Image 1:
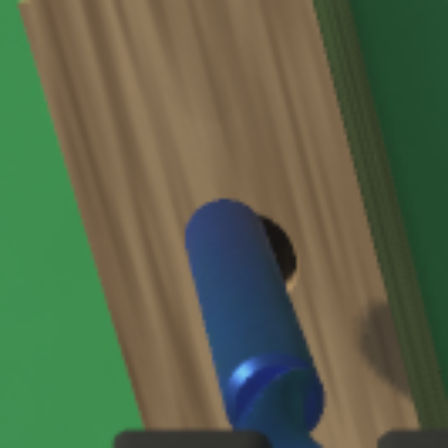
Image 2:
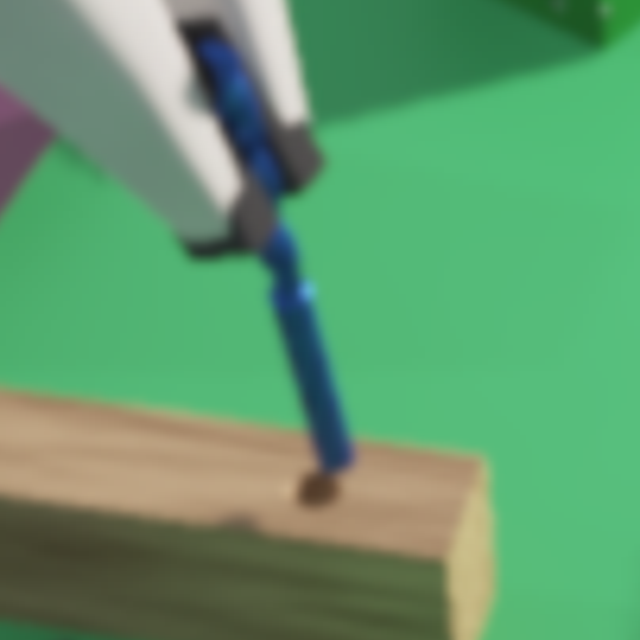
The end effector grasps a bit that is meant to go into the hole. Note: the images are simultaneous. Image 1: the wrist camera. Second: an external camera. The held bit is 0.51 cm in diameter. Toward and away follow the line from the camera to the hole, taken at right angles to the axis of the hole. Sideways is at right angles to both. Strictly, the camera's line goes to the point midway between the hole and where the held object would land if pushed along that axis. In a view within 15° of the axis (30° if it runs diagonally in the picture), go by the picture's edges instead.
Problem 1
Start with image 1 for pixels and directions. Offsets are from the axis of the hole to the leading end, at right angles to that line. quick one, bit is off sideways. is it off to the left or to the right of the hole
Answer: to the left
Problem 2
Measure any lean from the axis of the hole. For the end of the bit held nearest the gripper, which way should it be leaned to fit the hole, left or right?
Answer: left
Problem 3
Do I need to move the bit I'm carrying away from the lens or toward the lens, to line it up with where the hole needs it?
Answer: I need to move it away from the lens.
